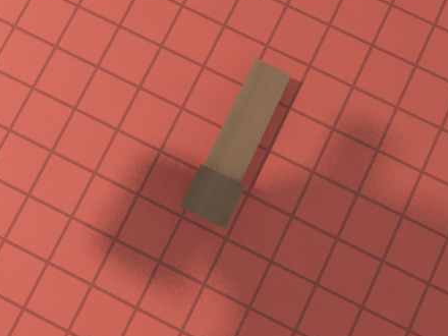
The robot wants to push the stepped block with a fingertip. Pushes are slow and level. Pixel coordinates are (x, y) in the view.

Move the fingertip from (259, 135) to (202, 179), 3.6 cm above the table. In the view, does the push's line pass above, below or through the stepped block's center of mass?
Through it

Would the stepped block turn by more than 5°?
No.
